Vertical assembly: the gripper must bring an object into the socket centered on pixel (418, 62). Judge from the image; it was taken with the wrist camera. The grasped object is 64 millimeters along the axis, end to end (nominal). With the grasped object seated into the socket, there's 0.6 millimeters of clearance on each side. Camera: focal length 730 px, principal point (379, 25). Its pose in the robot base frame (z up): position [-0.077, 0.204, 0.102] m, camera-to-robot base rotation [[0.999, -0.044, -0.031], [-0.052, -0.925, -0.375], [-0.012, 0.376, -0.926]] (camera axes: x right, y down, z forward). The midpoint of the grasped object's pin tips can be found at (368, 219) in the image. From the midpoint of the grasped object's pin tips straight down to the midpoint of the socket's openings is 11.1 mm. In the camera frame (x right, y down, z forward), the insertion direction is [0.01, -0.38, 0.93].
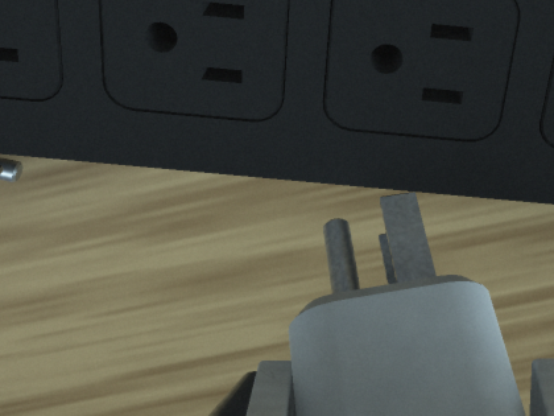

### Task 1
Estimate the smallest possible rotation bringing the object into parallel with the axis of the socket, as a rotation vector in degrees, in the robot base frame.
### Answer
[-23, -10, 0]
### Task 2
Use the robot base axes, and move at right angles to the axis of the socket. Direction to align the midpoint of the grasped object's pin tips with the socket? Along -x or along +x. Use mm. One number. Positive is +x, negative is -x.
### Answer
10.4
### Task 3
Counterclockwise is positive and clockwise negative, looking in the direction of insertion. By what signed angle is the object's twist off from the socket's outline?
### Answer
+7°
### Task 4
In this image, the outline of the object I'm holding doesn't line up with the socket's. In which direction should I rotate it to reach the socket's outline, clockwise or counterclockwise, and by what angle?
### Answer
Clockwise, 7°.
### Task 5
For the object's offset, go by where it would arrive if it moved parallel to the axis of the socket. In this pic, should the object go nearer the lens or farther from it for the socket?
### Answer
Nearer
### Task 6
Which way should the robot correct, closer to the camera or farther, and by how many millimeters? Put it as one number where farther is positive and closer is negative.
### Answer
-25.9 mm
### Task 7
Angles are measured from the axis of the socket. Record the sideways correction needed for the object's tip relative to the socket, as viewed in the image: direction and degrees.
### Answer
Right, 11°
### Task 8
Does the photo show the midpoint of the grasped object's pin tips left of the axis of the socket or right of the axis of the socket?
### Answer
left
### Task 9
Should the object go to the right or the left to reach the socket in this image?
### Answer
The right
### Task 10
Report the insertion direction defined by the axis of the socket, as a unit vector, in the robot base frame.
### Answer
[0.00, 0.00, -1.00]
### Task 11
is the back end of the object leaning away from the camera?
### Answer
yes
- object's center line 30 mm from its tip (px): (401, 392)
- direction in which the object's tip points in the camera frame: [-0.18, -0.69, 0.70]
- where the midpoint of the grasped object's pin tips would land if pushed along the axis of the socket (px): (369, 183)
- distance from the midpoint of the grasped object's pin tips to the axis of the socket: 27.5 mm
